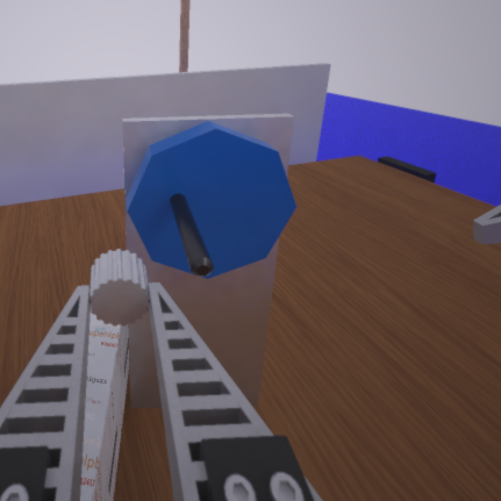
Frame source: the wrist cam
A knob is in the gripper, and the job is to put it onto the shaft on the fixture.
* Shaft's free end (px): [203, 270]
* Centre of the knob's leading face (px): [118, 271]
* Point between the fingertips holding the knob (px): [119, 294]
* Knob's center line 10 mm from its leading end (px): [119, 294]
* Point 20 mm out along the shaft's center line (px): [220, 317]
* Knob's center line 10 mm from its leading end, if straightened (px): [118, 293]
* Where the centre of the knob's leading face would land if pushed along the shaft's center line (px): [118, 270]
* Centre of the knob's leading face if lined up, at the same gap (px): [203, 271]
